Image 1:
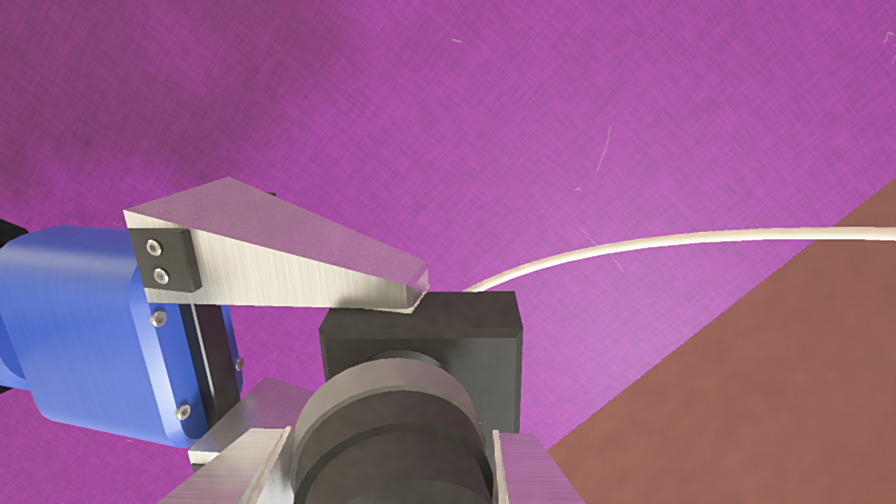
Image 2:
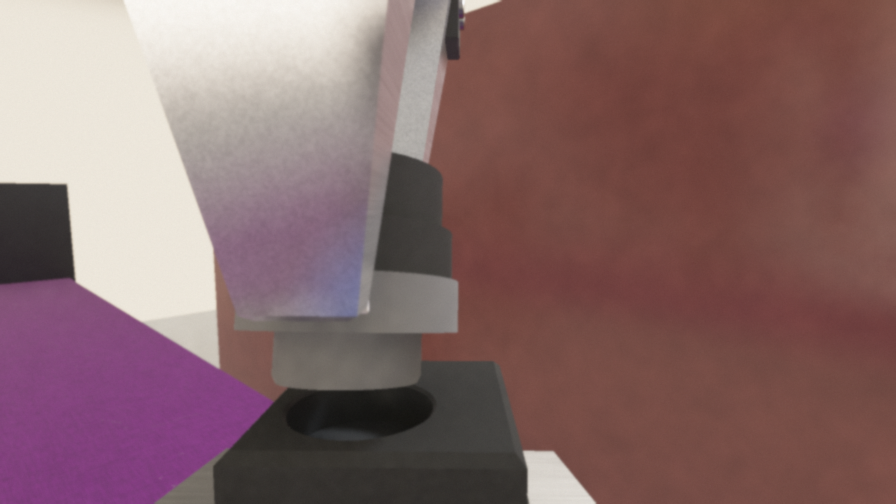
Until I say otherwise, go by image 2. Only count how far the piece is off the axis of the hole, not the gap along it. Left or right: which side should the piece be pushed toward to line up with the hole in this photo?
right
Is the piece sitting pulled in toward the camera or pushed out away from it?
Pulled in toward the camera, 3 mm.
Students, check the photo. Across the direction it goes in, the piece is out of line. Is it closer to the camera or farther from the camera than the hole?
Closer
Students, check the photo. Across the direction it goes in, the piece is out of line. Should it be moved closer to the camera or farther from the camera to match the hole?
Farther
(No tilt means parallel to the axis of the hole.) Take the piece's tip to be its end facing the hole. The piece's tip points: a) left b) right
a
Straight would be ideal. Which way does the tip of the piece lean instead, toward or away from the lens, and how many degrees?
Toward the lens, 13°
